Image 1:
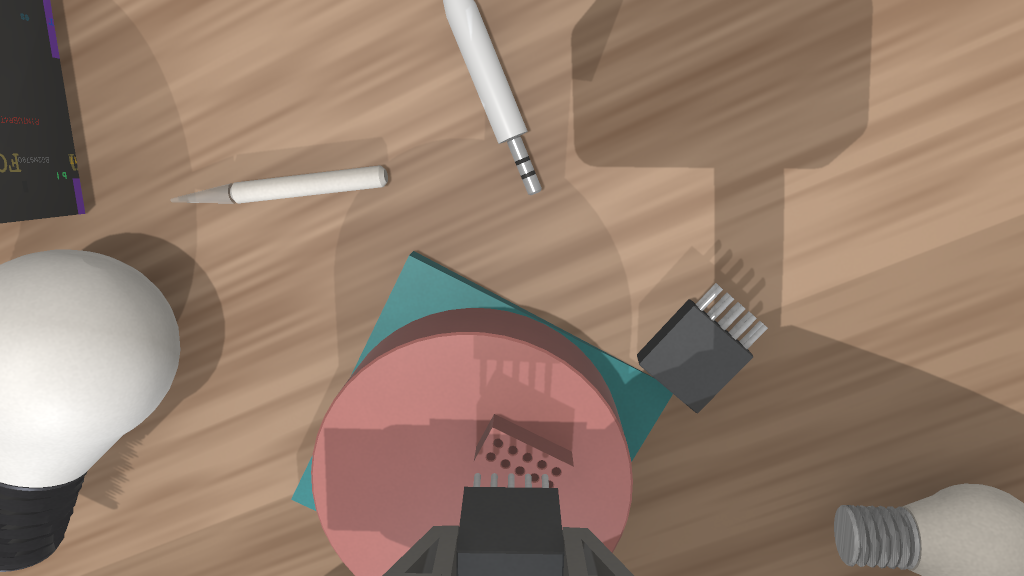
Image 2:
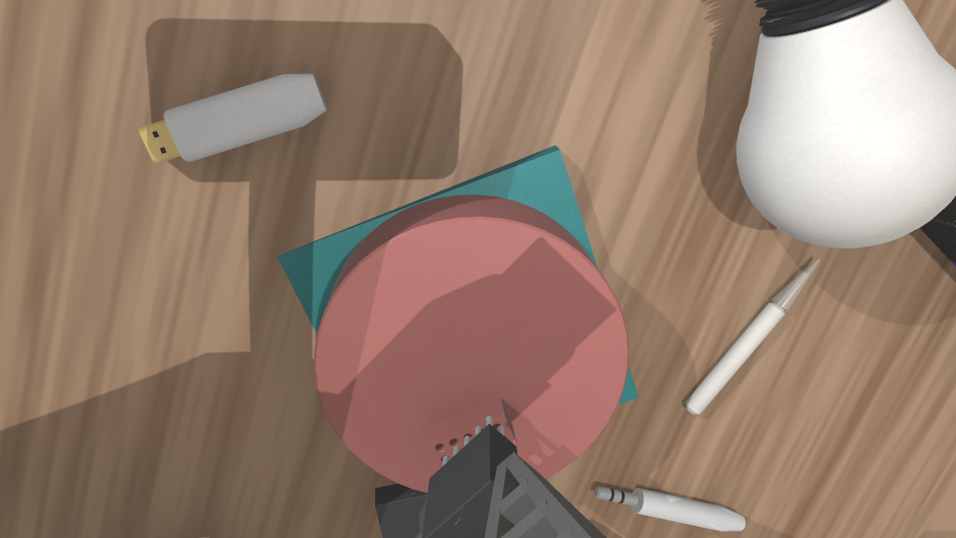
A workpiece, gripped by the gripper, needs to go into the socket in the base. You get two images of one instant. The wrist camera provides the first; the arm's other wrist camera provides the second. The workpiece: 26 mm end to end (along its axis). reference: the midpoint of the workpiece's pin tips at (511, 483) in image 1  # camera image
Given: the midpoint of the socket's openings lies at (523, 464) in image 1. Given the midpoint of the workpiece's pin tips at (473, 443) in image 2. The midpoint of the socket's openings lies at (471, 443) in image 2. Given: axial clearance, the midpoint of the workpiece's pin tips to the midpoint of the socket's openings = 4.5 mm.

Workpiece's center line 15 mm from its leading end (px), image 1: (510, 529)
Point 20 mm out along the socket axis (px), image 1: (522, 515)
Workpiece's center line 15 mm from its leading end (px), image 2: (472, 485)
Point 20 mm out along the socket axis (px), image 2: (477, 503)
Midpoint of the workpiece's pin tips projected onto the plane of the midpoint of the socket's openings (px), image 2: (471, 431)
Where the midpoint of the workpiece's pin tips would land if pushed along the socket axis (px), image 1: (511, 473)
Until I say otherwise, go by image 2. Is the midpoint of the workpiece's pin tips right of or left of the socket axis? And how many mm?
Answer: 0.5 mm right
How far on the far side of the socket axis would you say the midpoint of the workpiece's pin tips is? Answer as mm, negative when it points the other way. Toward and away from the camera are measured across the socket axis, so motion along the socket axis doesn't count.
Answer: -3.3
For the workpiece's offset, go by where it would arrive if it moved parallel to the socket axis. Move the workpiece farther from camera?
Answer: Yes
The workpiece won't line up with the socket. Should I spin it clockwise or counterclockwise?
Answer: Spin it 26° clockwise.
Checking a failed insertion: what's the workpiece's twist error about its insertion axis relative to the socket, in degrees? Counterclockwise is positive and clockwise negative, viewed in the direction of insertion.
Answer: 26°
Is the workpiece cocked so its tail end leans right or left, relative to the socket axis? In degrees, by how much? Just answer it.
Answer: 4 degrees left
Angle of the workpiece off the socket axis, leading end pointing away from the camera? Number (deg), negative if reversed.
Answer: 3
